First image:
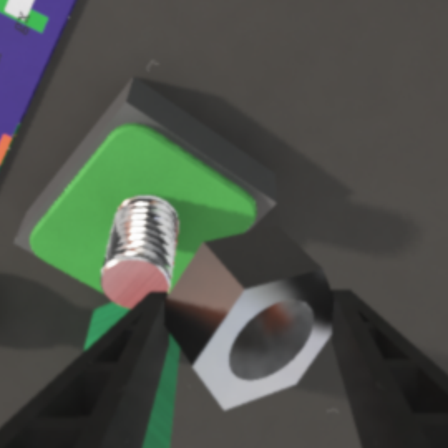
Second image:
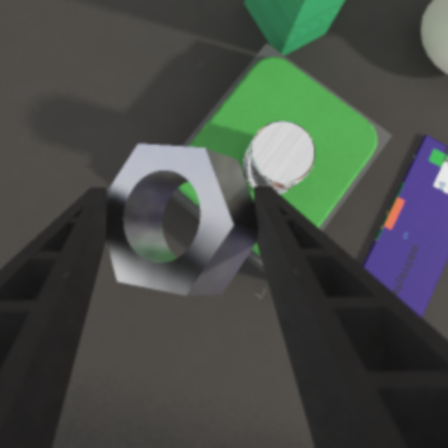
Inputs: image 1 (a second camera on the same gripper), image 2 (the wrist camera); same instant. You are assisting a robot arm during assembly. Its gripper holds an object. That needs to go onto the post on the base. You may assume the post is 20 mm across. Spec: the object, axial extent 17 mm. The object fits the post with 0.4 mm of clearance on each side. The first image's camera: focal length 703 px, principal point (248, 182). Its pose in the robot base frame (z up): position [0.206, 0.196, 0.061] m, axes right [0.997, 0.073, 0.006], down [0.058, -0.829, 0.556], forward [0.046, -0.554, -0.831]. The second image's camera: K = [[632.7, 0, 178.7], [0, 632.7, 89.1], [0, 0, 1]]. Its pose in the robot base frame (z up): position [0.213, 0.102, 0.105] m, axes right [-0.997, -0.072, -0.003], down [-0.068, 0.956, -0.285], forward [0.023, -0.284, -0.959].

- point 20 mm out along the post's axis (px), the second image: (295, 136)
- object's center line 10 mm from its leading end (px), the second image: (176, 218)
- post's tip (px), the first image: (135, 284)
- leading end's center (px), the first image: (231, 292)
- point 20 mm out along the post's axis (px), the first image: (124, 338)
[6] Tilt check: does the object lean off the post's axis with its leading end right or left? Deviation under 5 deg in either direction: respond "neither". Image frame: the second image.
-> right
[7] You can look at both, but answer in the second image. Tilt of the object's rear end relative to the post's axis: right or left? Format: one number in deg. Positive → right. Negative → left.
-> -30.6
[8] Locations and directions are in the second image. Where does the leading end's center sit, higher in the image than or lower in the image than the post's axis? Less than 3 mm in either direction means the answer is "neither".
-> lower
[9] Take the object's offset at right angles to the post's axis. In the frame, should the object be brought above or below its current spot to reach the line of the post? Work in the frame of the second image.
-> Above
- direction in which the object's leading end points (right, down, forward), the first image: [-0.51, -0.48, 0.71]
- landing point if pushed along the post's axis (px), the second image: (194, 229)
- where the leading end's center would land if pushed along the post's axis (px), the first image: (233, 216)
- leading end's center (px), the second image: (197, 221)
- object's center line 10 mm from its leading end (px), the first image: (254, 319)
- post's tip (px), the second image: (283, 150)
